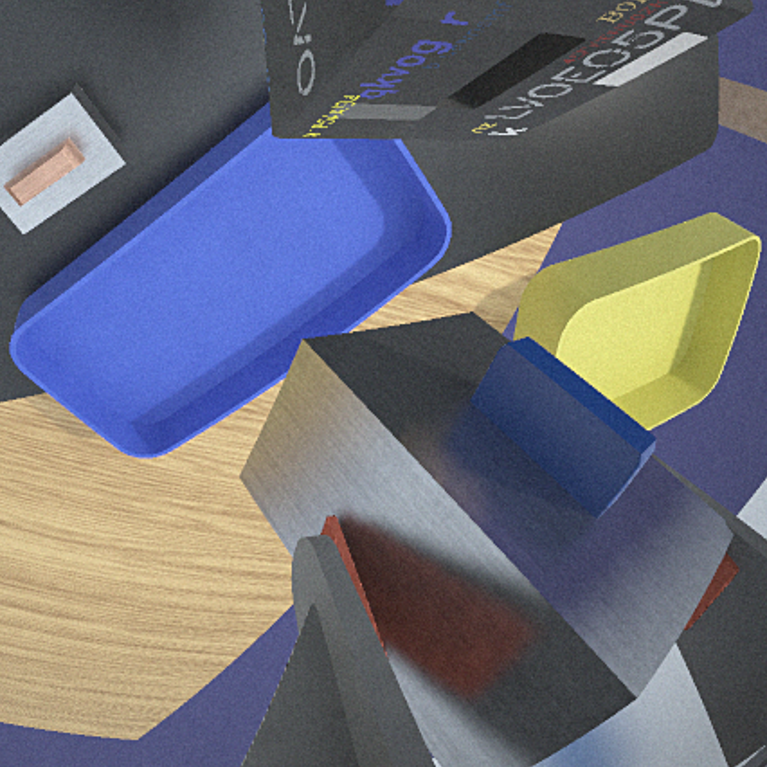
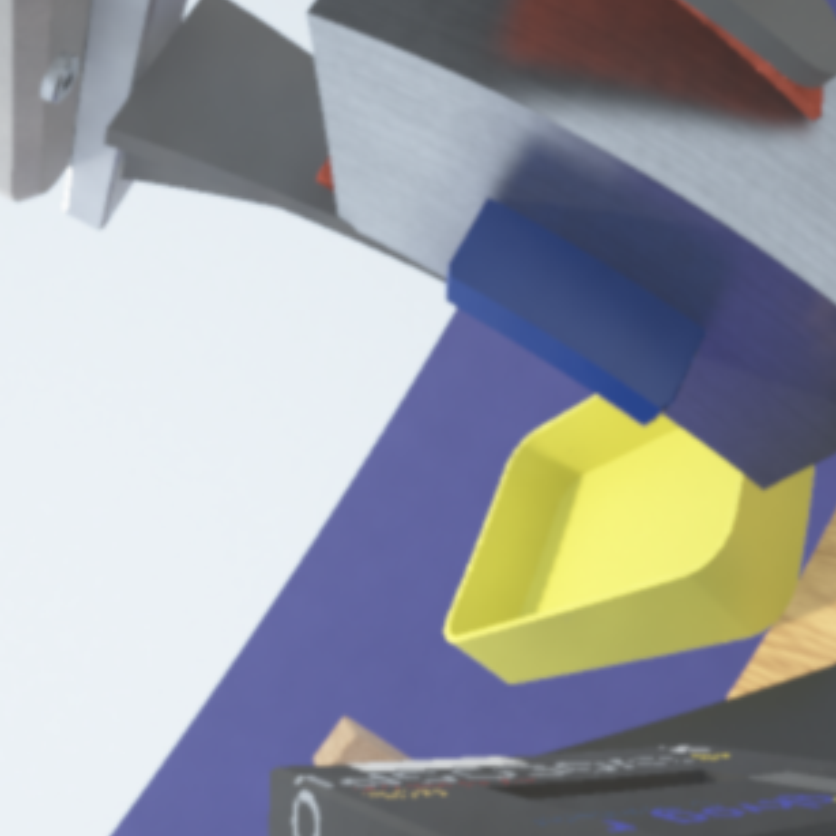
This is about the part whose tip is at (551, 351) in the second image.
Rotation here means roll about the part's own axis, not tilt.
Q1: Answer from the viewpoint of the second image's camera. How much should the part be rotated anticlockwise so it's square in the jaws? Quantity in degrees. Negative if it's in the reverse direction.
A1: -20

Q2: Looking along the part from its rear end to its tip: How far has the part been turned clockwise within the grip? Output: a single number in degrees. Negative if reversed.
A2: +20
